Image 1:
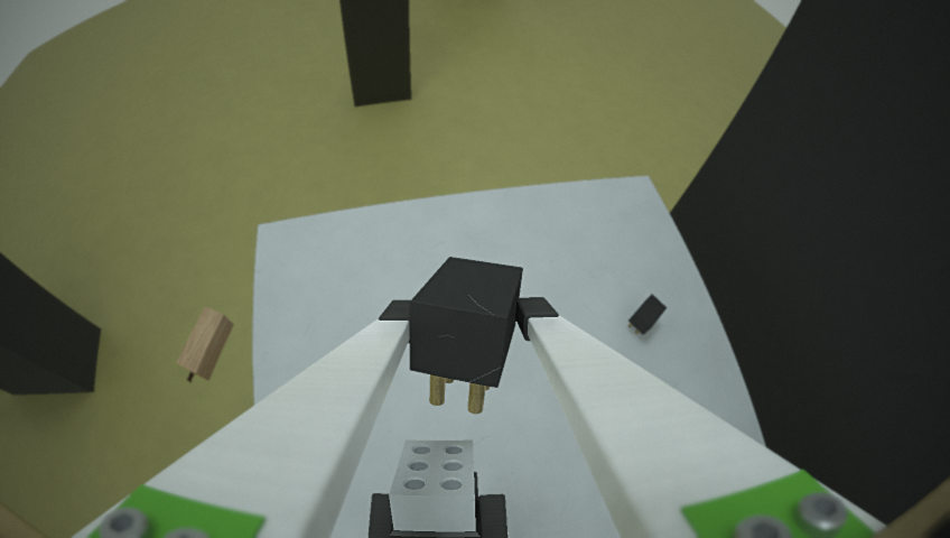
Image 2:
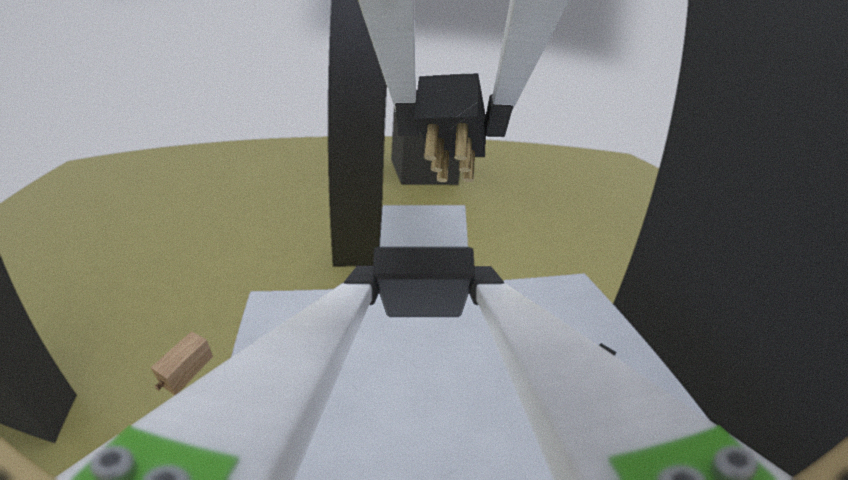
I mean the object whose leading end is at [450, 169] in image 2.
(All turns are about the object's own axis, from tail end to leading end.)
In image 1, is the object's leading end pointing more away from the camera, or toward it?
Away
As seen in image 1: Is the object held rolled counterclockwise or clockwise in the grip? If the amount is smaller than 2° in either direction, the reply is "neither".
Clockwise
